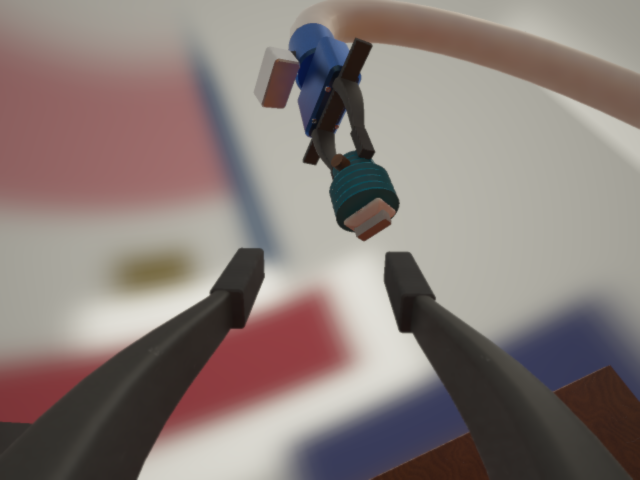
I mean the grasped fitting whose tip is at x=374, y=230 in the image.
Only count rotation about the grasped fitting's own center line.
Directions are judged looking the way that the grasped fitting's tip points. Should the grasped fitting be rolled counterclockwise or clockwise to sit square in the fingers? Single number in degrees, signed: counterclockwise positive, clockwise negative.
-27
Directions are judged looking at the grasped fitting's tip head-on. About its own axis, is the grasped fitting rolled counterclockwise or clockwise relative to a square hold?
clockwise
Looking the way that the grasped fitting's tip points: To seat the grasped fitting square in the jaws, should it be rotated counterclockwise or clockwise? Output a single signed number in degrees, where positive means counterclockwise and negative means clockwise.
-27
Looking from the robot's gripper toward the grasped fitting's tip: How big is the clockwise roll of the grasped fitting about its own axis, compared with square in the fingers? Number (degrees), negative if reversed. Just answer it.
-27
